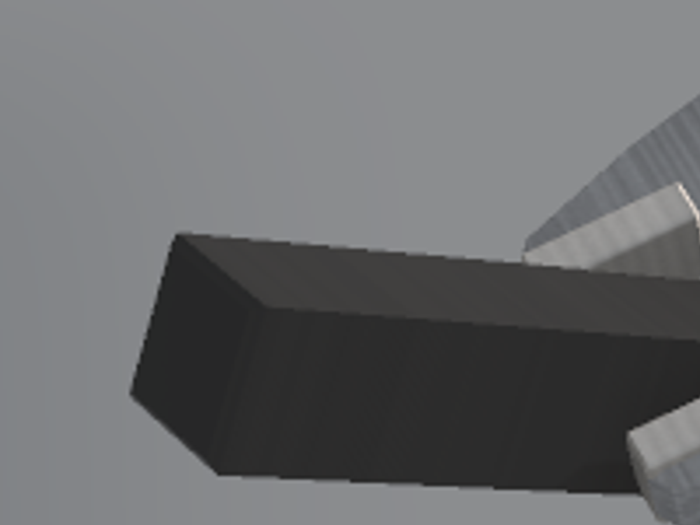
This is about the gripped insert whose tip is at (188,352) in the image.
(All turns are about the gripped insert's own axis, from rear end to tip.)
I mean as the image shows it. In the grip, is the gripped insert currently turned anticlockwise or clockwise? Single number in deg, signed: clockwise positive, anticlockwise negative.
-19
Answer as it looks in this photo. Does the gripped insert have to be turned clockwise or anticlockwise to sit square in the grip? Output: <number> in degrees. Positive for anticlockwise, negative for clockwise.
-19
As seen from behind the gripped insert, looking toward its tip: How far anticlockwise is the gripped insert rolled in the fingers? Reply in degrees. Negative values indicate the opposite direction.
-19
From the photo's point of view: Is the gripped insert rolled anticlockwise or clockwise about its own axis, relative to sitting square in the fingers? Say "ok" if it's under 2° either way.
Anticlockwise
